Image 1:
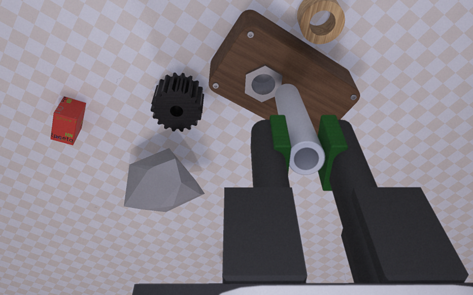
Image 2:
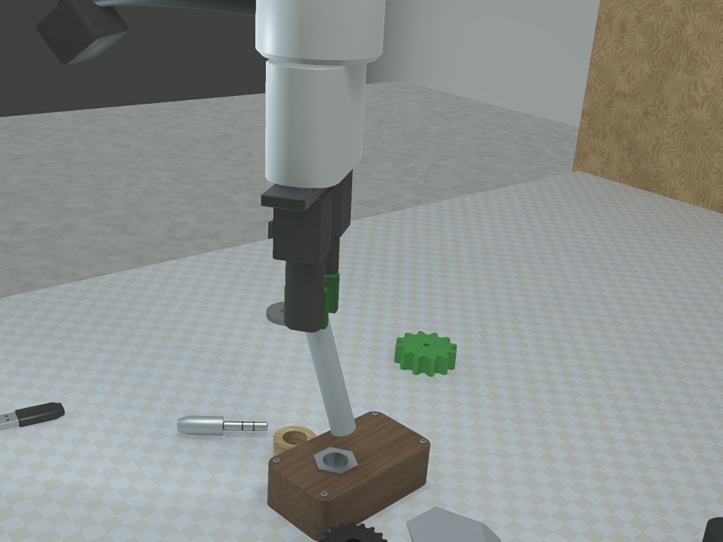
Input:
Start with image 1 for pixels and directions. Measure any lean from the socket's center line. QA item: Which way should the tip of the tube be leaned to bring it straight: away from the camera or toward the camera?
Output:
The tip should be leaned 16.1° toward the camera.
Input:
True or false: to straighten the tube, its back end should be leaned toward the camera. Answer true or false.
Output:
false
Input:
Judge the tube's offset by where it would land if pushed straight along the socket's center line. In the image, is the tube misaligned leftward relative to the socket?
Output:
No
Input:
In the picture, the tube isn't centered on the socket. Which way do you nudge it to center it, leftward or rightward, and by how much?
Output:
Leftward, 13.6 mm
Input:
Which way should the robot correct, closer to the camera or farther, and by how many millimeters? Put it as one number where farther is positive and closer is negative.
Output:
-3.4 mm
